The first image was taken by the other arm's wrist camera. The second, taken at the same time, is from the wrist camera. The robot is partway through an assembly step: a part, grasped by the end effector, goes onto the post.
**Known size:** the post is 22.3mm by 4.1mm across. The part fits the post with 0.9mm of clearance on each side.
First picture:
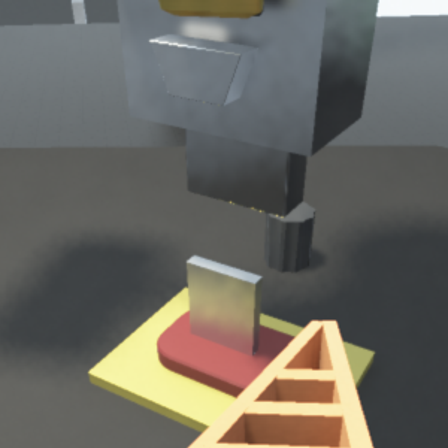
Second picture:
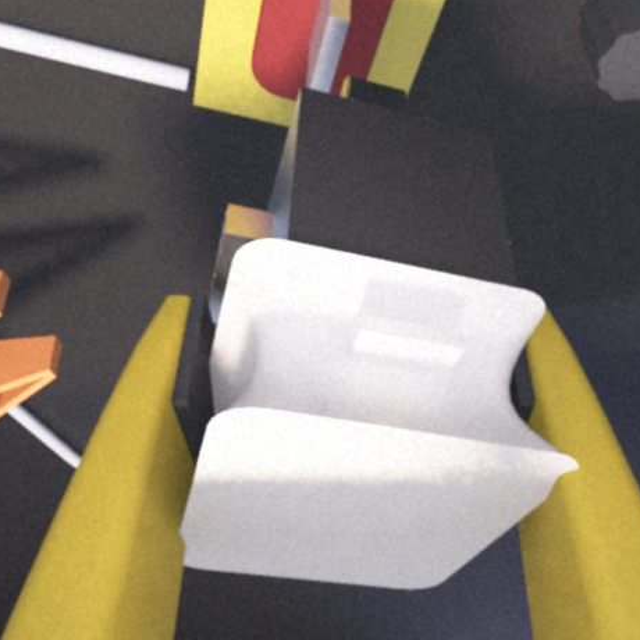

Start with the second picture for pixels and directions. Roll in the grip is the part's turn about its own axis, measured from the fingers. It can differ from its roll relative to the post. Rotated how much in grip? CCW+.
-16°
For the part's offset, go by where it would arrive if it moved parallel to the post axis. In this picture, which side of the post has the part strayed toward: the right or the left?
It has strayed toward the right.
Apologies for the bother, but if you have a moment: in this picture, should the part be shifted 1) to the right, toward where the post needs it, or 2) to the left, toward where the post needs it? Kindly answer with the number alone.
2
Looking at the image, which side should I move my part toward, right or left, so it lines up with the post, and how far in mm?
Left, 6.0 mm
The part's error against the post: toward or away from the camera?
Away
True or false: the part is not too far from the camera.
False
